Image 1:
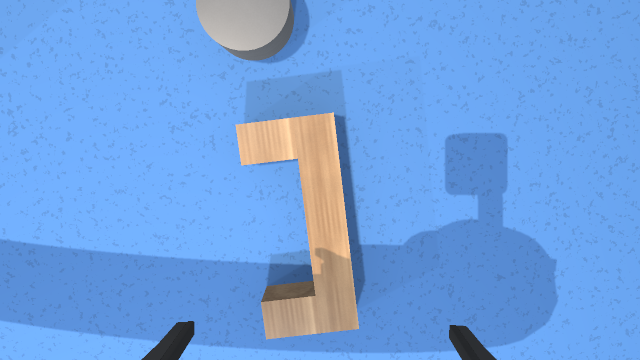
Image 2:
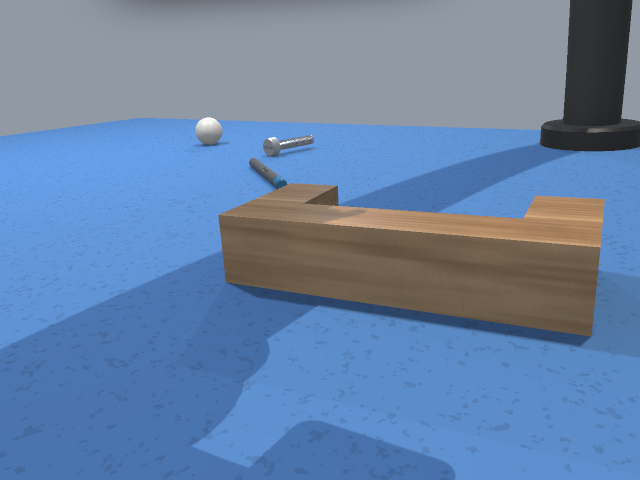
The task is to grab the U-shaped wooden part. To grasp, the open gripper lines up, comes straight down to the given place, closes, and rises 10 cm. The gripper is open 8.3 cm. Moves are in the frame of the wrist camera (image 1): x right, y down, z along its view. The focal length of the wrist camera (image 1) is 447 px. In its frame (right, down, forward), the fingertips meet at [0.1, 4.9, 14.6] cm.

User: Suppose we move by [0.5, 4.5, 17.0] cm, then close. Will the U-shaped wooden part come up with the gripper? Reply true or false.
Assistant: false

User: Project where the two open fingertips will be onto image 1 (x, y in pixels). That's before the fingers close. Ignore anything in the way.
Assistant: [268, 311] and [386, 313]
